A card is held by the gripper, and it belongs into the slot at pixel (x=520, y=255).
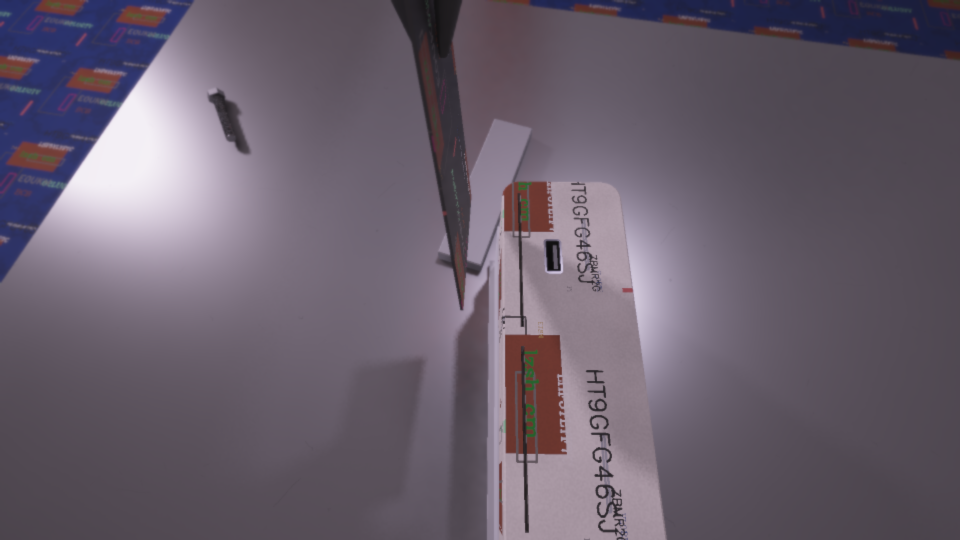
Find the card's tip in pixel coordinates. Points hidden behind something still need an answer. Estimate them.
(466, 246)
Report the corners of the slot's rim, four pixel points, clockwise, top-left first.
(517, 195), (520, 195), (523, 323), (520, 323)
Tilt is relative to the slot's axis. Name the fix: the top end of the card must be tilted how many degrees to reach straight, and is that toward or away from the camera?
18.7 degrees toward the camera
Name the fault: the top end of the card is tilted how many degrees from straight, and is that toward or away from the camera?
18.7 degrees away from the camera
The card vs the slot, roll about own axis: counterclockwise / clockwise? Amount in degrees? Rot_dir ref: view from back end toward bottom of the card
0.0°
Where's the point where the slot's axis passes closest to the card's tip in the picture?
(524, 233)
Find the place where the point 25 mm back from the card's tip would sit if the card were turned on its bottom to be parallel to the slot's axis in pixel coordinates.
(464, 204)
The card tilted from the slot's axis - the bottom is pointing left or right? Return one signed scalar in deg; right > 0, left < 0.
6.5
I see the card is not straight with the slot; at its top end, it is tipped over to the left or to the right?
It is tipped to the left.
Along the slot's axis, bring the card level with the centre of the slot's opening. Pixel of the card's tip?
(467, 268)
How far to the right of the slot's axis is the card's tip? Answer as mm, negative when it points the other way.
-18.8
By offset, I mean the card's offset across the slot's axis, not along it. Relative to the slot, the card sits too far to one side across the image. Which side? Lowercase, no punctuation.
left
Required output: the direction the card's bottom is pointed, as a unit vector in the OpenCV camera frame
[0.09, 0.70, 0.71]
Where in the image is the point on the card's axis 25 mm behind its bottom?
(457, 183)
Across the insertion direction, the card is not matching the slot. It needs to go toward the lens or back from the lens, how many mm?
Back from the lens, 6.6 mm.
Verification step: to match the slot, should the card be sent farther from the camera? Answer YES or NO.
YES
